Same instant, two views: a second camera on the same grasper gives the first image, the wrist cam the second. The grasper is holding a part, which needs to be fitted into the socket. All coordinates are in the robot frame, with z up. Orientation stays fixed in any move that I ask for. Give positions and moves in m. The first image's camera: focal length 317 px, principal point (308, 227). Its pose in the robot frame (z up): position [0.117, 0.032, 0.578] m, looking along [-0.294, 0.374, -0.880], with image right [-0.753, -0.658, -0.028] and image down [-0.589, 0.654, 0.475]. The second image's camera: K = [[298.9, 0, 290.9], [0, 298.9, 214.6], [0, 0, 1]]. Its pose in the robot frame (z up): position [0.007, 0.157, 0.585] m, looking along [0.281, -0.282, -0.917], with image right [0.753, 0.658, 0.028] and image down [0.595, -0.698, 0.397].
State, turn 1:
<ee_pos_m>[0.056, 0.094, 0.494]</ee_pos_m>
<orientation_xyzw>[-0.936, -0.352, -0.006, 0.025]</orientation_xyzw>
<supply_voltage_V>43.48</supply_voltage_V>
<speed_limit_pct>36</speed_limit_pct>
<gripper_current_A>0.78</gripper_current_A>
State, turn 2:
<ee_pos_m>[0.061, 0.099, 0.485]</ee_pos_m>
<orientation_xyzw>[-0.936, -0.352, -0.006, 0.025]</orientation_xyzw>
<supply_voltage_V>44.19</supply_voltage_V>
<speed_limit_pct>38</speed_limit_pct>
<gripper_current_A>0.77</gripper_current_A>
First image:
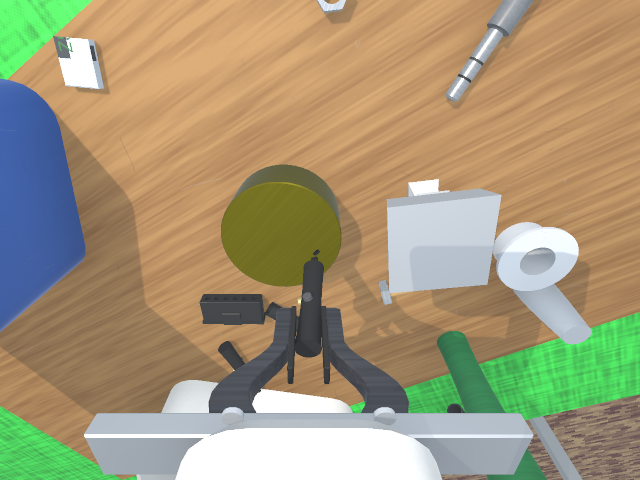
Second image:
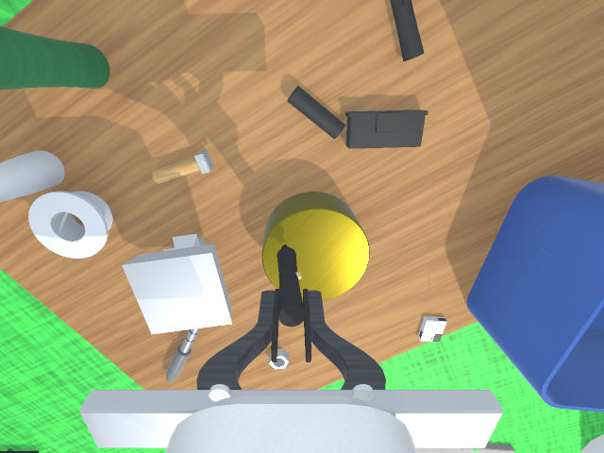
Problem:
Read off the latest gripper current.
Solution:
0.77 A
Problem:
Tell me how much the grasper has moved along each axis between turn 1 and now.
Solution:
[0.005, 0.005, -0.009]
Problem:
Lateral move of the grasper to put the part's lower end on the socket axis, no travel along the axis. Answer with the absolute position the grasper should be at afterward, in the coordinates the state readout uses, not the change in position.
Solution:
[0.061, 0.097, 0.485]
